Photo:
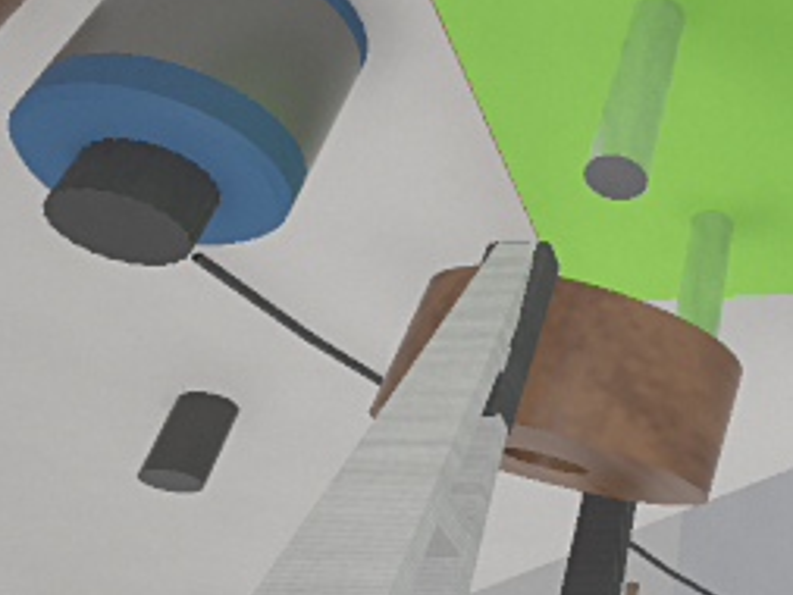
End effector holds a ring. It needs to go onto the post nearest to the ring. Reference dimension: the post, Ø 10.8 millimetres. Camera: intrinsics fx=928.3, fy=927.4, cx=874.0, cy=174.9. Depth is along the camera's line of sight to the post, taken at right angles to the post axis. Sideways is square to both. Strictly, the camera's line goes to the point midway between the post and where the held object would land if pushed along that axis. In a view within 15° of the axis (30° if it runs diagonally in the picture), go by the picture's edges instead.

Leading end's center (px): (590, 334)
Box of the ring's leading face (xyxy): [430, 264, 742, 388]
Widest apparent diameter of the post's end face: 65 px
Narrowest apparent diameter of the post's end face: 44 px
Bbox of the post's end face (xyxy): [583, 154, 647, 200]
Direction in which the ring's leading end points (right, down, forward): [0.19, -0.85, 0.48]
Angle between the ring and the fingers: 21°
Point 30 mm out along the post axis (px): (578, 318)
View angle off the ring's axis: 75°
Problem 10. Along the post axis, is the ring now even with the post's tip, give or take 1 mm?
No
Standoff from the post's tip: 33.5 mm
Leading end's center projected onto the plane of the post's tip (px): (630, 174)
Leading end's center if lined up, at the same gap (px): (573, 337)
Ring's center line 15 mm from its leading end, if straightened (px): (567, 425)
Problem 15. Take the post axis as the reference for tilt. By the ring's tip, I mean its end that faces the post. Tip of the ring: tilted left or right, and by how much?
Right by 5°
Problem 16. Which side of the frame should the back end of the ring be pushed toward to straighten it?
Right
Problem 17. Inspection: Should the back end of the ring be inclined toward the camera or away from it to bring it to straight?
The back end should be inclined 20° toward the camera.
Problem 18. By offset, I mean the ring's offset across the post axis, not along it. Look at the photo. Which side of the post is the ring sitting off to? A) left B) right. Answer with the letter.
B
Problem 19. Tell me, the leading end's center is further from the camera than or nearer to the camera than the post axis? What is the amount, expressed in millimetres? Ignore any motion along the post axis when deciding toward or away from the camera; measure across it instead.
Nearer, 1.7 mm
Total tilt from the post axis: 21°
